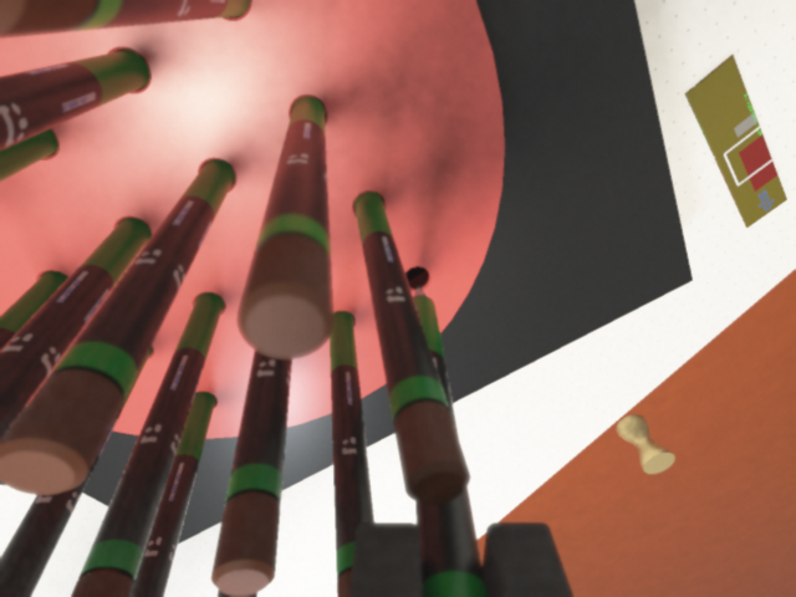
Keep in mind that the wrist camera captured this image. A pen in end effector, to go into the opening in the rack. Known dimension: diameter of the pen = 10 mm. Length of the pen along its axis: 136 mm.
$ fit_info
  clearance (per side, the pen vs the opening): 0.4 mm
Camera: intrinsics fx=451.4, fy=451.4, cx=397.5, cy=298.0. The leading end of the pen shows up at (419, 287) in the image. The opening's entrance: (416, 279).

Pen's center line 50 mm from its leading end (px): (426, 355)
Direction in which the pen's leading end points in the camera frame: [0.00, -0.41, 0.91]
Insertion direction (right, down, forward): [-0.14, -0.53, 0.83]
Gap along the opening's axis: 6.2 mm
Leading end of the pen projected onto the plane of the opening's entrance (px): (416, 279)

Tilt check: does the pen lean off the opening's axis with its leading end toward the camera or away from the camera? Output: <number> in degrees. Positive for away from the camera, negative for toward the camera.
+11

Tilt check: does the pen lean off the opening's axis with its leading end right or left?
Right

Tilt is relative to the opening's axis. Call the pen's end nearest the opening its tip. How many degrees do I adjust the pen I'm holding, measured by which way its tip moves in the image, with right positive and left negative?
-5°
